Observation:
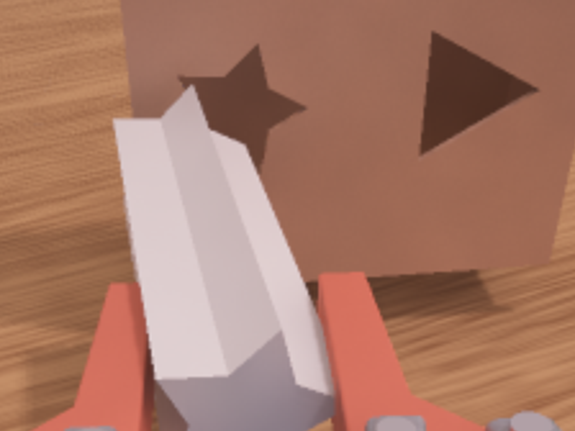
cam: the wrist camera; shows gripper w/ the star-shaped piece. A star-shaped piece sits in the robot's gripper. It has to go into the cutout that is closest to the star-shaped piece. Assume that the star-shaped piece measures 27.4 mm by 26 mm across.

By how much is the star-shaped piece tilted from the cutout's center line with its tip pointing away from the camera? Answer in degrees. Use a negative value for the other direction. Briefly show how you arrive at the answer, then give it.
If it were straight, the star-shaped piece would be seen about 23° from end-on
It's seen about 25° from end-on
Its rear end leans 25 - 23 = 2° away from the camera, so its tip points towards the camera
=> -2

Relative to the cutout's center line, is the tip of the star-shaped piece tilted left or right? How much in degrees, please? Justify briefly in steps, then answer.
Tip at [175, 153]
50 mm back along its center line: [211, 283]
If it were straight, that would be at [179, 281]
The difference has a component of 30.9 px right
At about 6.22 px/mm, that's 30.9 / 6.22 = 5.0 mm
Its rear end leans asin(5.0 / 50) = 6° that way, so its tip points left
=> Left, 6°

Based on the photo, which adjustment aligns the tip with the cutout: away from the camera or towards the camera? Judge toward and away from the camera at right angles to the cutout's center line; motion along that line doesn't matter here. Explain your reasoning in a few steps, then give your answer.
Tip at [175, 153], cutout at [237, 113]
Gap along the axis ≈ 7.8 mm
Pushed straight in, it lands at [174, 138]
Its miss has a component of 16.3 px away from the camera
Scale that way ≈ 4.66 px/mm
Offset = 16.3 / 4.66 = 3.5 mm
=> Towards

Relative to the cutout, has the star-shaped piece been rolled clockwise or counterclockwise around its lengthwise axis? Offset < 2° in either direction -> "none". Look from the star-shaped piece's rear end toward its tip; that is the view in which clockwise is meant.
none

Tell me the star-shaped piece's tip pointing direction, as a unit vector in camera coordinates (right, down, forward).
[-0.12, -0.64, 0.76]

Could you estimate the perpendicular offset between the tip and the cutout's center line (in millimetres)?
14.0 mm
